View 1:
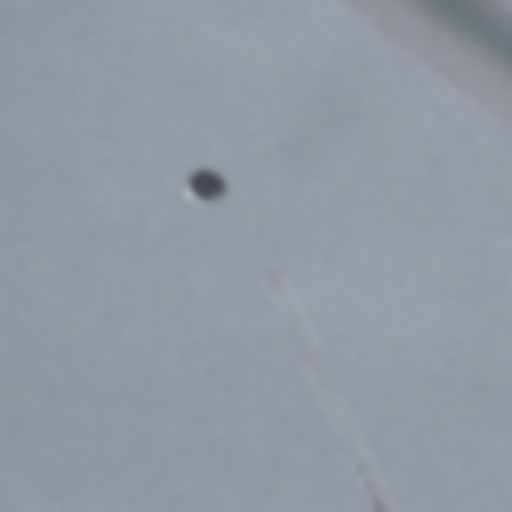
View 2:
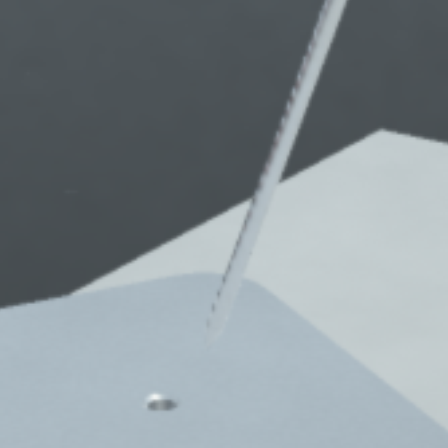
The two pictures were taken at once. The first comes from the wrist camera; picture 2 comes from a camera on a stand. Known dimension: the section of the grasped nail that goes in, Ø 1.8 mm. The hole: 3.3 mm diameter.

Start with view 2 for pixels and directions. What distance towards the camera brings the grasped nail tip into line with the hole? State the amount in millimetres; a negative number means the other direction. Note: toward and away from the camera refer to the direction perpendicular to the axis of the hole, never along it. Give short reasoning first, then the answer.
View 2: leading end at (206, 349), hole at (161, 402)
View 1: leading end at (271, 268), hole at (205, 188)
Let g be the gap along the axis, d the offset away from view 2's camera, and s the offset to the right in view 2
s ≈ 4.8 mm
In view 2 it looks 5.4 mm out along the axis: 0.9 g + 0.44 d = 5.4
In view 1 it looks 5.9 mm out along the axis: 0.55 g - 0.63 d - 0.55 s = 5.9
Solving: g = 8.8 mm, d = -5.8 mm
So: -5.8

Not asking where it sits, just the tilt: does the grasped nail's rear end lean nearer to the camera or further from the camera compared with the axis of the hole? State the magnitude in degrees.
nearer, 9°

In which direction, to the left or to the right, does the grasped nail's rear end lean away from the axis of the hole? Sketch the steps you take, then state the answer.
Leading end at (206, 349)
30 mm back along its center line: (297, 103)
If it were straight, that would be at (202, 73)
The difference has a component of 93.3 px to the right
At about 10.23 px/mm, that's 93.3 / 10.23 = 9.1 mm
Its rear end leans asin(9.1 / 30) = 18° that way, so its leading end points to the left
So: right
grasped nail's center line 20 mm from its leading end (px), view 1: (329, 392)
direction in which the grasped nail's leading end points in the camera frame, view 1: [-0.32, -0.62, 0.72]
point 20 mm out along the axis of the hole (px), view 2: (158, 230)
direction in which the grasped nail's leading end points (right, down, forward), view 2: [-0.27, 0.82, 0.51]
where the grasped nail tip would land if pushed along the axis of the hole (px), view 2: (207, 426)
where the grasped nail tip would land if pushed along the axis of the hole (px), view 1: (279, 216)

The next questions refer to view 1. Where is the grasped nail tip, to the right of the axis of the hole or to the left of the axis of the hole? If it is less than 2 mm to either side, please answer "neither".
right

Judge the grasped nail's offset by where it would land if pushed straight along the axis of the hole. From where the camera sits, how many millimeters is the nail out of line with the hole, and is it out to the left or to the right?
7.4 mm, to the right
